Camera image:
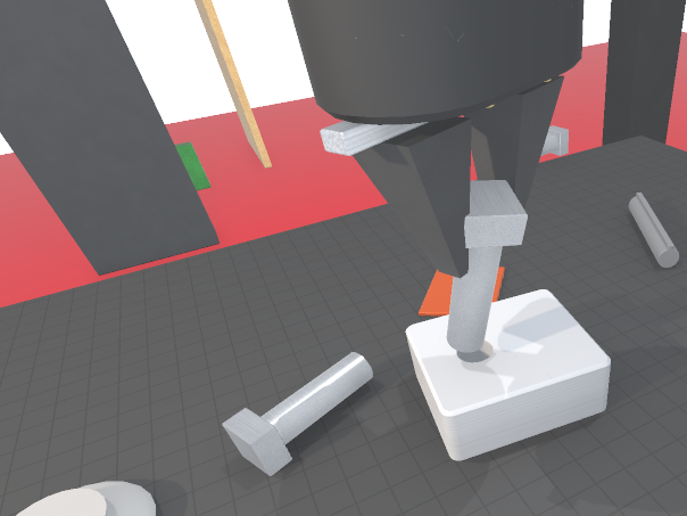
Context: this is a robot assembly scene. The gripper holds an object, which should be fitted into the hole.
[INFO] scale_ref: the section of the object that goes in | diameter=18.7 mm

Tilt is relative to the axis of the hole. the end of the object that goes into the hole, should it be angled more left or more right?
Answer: right

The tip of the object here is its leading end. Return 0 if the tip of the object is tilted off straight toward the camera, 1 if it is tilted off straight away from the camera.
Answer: 1

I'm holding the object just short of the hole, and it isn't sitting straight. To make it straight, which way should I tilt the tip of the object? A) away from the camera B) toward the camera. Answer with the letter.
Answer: B

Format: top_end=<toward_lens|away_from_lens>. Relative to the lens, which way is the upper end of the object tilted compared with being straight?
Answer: top_end=toward_lens

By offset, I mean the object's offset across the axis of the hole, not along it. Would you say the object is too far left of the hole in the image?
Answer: Yes

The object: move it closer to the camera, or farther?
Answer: Farther

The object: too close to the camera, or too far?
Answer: Too close
